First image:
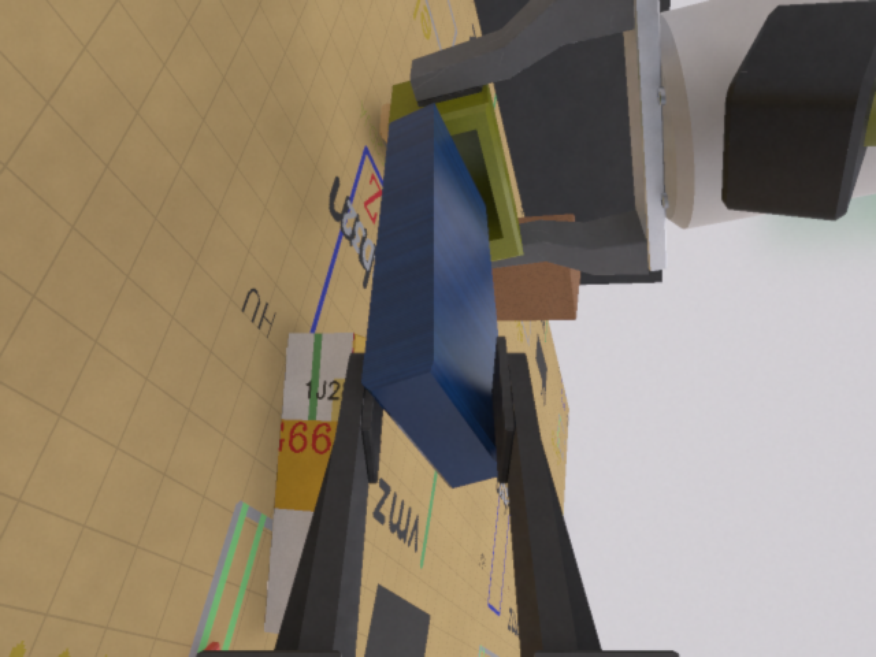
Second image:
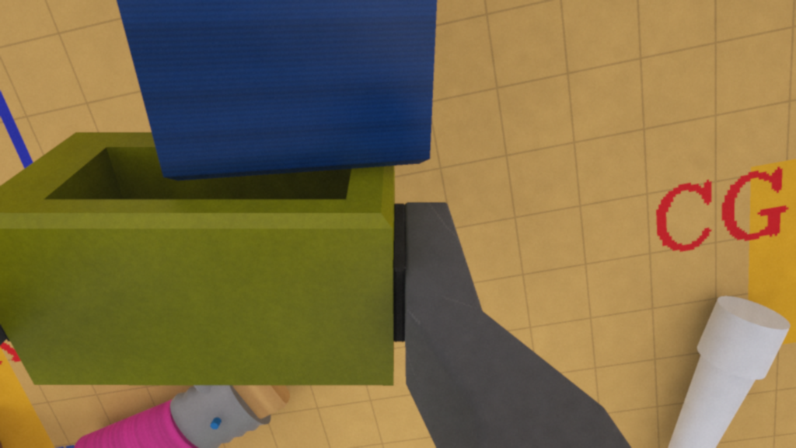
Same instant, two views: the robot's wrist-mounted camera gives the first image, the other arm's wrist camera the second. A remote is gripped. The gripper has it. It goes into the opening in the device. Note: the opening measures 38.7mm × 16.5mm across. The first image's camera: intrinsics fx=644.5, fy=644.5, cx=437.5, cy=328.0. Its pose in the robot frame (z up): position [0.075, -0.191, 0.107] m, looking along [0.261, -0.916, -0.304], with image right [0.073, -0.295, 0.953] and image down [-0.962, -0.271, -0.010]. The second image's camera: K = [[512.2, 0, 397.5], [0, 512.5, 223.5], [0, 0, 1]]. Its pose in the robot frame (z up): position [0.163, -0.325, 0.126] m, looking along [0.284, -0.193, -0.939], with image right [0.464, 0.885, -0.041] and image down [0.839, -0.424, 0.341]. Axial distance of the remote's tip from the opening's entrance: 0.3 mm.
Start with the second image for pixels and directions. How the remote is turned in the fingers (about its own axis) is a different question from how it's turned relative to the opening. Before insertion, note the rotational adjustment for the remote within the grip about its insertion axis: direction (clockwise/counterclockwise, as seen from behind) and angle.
Clockwise, 25°
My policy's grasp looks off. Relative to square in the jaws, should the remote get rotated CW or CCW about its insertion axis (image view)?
CW
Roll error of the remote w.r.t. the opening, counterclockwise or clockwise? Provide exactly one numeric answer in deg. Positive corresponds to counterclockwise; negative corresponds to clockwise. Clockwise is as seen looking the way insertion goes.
+10
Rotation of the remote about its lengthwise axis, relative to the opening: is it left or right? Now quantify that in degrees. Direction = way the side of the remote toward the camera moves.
Right, 10 deg
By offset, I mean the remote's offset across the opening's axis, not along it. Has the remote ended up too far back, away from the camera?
Yes
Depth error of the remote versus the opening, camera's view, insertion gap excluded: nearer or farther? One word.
farther
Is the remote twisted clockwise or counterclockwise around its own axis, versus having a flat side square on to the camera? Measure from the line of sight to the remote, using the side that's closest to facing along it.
Clockwise
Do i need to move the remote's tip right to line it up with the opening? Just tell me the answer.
No
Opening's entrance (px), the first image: (464, 193)
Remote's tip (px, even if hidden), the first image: (439, 164)
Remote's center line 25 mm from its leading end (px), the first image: (440, 213)
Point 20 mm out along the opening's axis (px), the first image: (466, 233)
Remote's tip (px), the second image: (301, 155)
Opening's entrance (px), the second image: (214, 170)
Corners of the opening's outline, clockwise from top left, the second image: (43, 199), (106, 147), (355, 147), (346, 199)
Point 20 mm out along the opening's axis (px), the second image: (182, 21)
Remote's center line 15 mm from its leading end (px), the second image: (291, 51)
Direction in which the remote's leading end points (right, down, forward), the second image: [-0.01, 0.84, 0.54]
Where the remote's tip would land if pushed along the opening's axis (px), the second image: (302, 157)
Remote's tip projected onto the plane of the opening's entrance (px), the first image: (439, 163)
